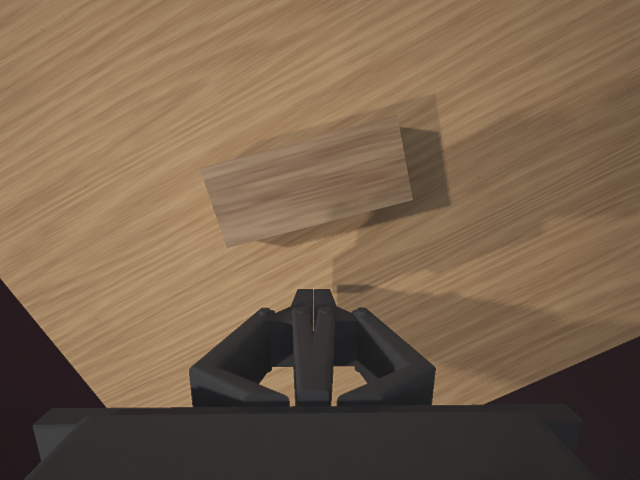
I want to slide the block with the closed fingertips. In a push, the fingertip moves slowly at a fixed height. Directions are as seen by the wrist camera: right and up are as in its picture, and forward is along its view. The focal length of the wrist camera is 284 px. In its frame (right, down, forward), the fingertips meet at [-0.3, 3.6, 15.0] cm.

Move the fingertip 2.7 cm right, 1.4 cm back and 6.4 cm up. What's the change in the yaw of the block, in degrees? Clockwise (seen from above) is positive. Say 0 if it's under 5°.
-29

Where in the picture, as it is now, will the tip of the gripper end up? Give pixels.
[369, 180]

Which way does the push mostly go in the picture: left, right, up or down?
up

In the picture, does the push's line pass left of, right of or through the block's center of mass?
Right of it
